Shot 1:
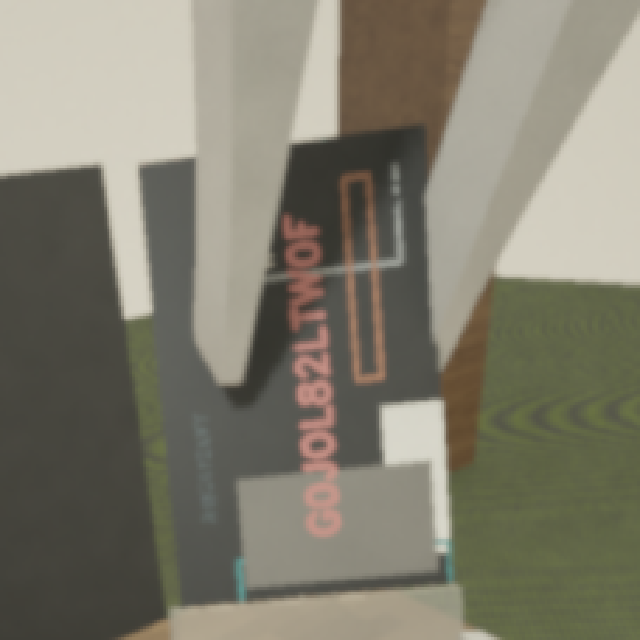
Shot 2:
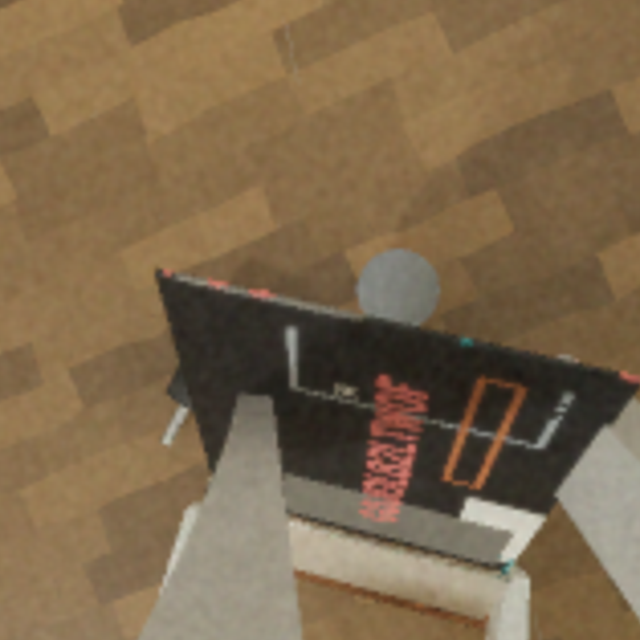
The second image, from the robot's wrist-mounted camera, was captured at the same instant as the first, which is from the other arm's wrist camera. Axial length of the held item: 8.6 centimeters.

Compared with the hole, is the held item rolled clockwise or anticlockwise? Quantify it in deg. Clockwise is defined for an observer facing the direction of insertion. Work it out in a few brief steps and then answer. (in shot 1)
Across its tip, its midline runs from [188, 607] to [444, 584]
Matched to the hole, that would run from [188, 607] to [444, 584]
So it's rolled about 0°
Answer: 0 degrees
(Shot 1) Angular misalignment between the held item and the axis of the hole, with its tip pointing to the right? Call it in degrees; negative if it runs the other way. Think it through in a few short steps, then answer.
Tip at [314, 595]
50 mm back along its center line: [294, 340]
If it were straight, that would be at [295, 340]
The difference has a component of 1.2 px to the left
At about 5.25 px/mm, that's 1.2 / 5.25 = 0.2 mm
Its rear end leans asin(0.2 / 50) = 0° that way
Answer: 0
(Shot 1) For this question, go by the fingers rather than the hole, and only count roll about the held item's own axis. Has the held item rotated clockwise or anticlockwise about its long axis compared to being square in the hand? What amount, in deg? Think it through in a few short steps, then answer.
Across its tip, its midline runs from [188, 607] to [444, 584]
Square in the fingers, that would run from [193, 611] to [424, 581]
So it's rolled about 21° clockwise
Answer: 21 degrees clockwise
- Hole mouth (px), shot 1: [311, 597]
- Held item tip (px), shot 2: [358, 531]
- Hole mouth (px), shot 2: [356, 528]
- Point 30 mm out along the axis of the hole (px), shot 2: [364, 478]
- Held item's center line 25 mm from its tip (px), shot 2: [364, 490]
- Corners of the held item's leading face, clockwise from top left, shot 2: [225, 493], [499, 565], [498, 570], [223, 498]
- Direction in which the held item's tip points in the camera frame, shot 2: [0.06, 0.43, 0.90]
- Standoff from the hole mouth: 0.3 mm
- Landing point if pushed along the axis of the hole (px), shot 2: [358, 531]
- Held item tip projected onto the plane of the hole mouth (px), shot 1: [314, 597]
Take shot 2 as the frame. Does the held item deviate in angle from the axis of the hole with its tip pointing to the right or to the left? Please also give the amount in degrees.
0 degrees
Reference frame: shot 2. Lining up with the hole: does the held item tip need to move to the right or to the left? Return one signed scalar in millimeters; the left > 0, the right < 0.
0.5
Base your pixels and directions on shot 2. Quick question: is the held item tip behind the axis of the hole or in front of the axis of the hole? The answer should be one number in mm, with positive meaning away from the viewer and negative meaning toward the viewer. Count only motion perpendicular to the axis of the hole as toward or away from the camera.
-0.4
